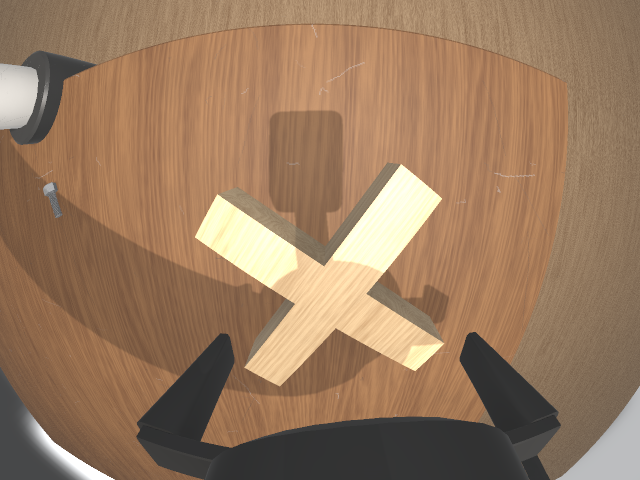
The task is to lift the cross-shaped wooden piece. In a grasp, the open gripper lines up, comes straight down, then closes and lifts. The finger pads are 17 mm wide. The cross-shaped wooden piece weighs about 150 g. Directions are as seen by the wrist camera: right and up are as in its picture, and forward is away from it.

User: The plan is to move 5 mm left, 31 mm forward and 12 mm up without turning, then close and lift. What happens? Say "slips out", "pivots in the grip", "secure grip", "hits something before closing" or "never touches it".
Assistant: never touches it

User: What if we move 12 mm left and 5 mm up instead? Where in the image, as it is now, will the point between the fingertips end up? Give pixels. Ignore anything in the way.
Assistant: [324, 344]

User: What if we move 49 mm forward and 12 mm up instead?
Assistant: [342, 302]
